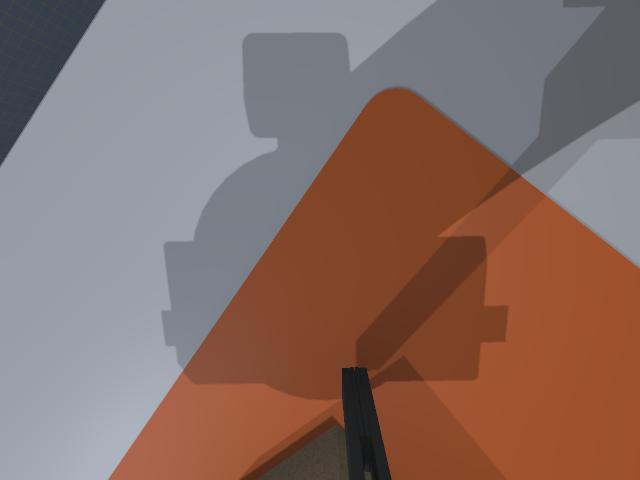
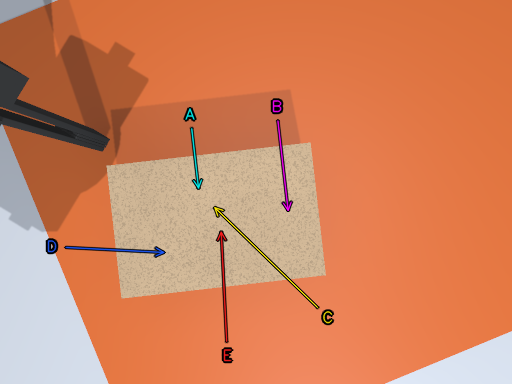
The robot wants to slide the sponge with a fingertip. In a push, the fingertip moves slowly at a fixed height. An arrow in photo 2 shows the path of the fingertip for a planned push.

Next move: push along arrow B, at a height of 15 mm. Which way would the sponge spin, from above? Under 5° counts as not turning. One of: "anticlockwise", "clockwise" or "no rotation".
clockwise
